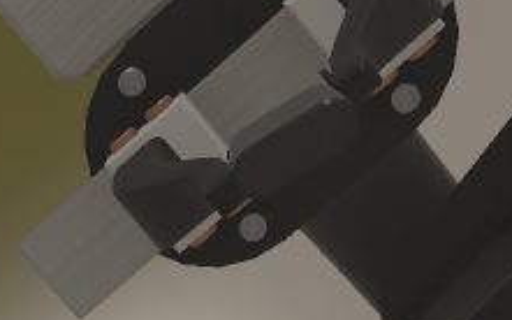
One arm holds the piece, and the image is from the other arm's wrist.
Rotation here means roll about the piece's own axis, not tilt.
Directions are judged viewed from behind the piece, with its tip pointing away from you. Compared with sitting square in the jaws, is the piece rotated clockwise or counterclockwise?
counterclockwise
